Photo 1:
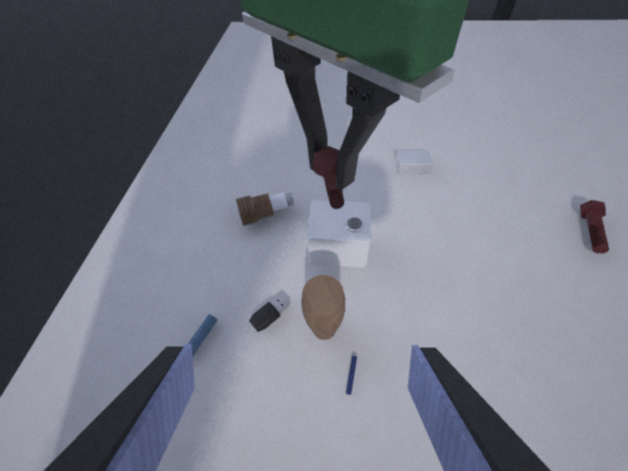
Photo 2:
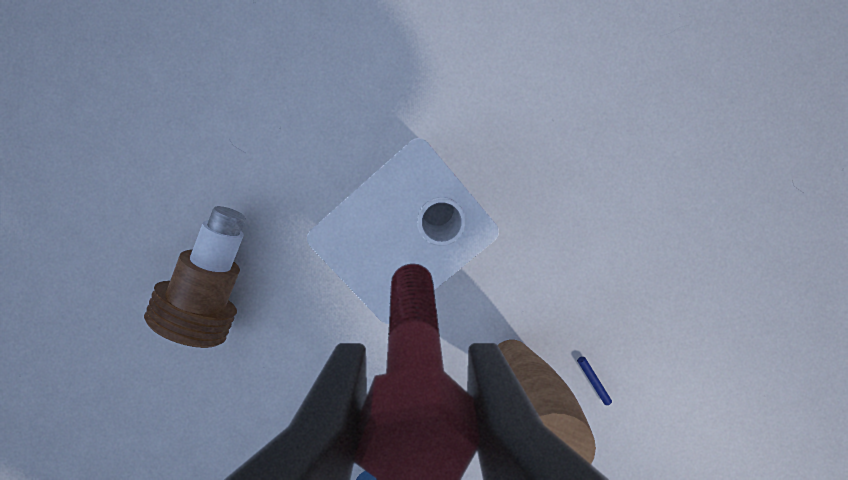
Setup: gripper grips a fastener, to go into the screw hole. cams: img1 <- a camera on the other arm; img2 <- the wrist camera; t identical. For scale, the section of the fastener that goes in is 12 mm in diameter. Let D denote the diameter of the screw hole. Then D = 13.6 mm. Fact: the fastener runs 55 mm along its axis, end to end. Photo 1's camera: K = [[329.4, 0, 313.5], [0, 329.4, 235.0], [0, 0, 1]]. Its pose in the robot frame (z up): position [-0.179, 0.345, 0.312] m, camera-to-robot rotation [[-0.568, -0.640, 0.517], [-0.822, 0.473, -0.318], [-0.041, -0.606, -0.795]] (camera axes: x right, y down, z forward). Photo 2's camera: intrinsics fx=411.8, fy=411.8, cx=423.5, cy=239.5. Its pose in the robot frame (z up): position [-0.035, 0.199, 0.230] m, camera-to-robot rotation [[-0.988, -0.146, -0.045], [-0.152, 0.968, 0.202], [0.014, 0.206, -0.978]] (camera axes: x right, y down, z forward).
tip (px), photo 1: (337, 203)
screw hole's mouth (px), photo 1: (354, 223)
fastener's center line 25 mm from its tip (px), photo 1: (333, 184)
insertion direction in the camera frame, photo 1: [0.04, 0.61, 0.79]
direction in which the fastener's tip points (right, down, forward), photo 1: [0.18, 0.45, 0.87]
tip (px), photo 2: (412, 281)
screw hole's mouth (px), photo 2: (441, 222)
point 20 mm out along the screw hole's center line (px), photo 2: (445, 233)
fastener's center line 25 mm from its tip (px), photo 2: (413, 336)
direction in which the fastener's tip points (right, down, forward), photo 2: [-0.04, -0.41, 0.91]
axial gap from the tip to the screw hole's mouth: 27 mm
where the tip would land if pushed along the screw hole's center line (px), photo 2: (413, 257)
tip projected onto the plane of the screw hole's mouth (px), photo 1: (336, 224)
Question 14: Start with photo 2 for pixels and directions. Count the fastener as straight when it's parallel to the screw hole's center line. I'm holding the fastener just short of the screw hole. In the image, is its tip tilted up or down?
Up
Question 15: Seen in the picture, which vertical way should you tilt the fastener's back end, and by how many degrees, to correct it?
Up, 12°
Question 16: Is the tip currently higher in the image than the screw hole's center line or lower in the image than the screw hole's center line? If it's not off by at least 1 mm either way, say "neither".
lower
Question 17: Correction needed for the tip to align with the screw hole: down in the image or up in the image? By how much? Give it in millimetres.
12 mm up
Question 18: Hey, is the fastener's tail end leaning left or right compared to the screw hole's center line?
right
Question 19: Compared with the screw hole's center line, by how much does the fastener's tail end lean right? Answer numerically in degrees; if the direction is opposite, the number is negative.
+2
